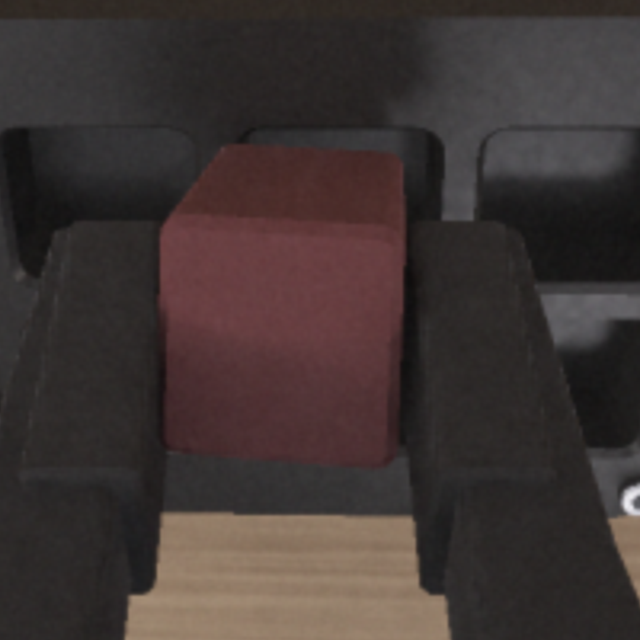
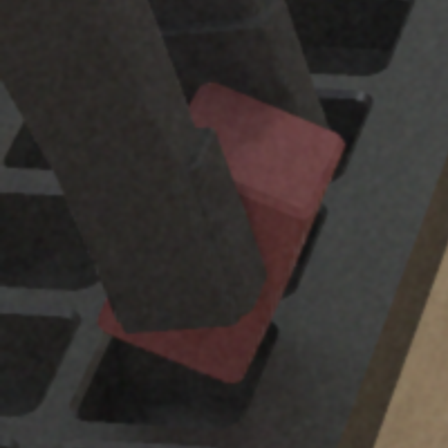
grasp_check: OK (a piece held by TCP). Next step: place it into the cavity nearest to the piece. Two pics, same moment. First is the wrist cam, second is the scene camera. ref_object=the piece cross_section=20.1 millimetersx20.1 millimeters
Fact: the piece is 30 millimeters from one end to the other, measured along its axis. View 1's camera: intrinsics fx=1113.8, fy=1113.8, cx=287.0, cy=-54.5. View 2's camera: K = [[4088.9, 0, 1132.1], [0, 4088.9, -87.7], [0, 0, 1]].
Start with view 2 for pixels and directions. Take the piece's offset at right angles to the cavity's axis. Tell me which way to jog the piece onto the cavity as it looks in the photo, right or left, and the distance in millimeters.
Left, 2.3 millimeters

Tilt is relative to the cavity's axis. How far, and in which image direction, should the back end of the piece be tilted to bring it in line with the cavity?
23° to the left

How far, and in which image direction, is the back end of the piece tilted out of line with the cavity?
23° to the right

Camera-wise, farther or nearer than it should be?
Farther

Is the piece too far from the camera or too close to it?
Too far from the camera, by 2.8 mm.
